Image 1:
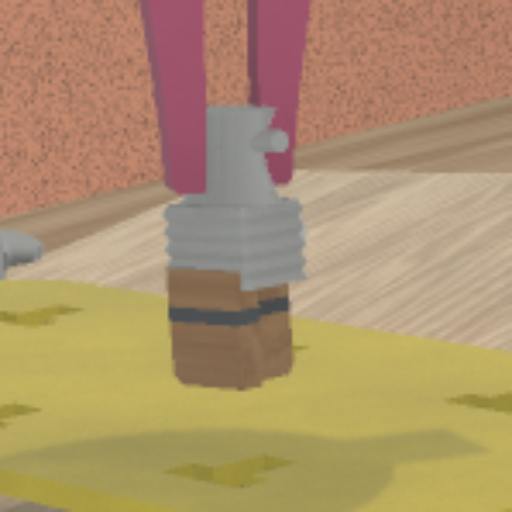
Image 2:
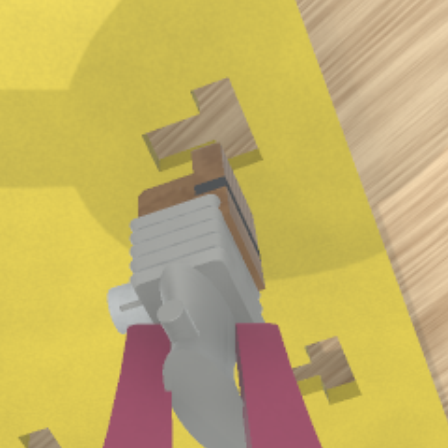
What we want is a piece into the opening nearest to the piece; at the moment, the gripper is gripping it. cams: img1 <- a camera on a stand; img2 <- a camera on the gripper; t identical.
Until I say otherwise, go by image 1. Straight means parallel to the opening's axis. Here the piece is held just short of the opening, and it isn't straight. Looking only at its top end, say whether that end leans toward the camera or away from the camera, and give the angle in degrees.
Away from the camera, 3°
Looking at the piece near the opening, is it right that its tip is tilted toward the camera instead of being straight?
Yes
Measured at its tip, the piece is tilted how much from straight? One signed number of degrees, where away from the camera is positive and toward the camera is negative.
-3°
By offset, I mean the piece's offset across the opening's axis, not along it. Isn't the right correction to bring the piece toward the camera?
Yes
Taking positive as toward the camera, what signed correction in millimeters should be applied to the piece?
+2.2 mm
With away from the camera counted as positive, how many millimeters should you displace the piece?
-2.2 mm
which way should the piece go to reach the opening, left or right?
left
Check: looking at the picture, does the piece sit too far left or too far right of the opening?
Too far right
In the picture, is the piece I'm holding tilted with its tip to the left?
No
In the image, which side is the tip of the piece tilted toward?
Right
